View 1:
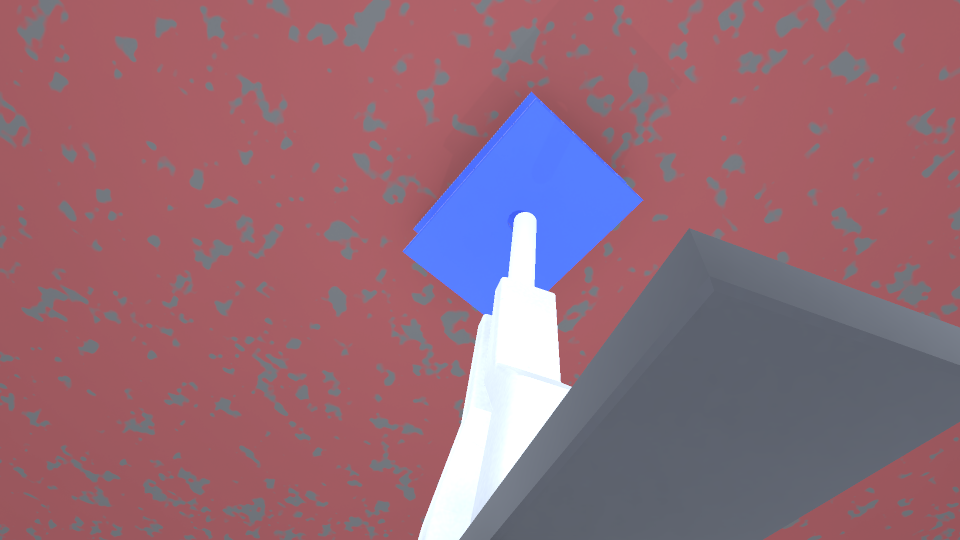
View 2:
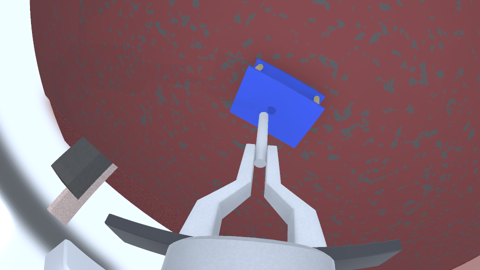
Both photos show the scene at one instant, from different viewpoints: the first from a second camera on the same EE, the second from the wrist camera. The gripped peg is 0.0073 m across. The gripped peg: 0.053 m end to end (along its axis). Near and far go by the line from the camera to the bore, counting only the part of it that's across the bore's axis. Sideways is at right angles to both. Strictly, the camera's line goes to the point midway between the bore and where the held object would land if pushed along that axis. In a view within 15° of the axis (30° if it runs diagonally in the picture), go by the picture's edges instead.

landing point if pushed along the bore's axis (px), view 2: (267, 109)
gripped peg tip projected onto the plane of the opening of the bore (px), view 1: (523, 211)
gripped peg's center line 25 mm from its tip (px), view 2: (262, 134)
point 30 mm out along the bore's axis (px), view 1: (523, 254)
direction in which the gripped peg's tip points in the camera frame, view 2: [0.11, -0.61, 0.79]
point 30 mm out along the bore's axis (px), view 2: (261, 130)
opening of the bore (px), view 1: (519, 221)
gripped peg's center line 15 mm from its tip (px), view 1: (523, 248)
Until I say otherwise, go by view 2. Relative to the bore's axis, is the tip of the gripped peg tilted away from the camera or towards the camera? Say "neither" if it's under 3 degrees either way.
away
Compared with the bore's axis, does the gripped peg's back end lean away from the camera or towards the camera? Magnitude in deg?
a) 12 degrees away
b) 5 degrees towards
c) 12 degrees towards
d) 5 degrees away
b
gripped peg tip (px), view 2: (263, 115)
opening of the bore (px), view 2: (271, 110)
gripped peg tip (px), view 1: (525, 221)
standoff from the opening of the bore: 10.6 mm
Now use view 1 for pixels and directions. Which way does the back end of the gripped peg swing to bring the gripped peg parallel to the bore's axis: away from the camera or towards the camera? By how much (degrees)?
towards, 12 degrees
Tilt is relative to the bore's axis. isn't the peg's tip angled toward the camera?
yes
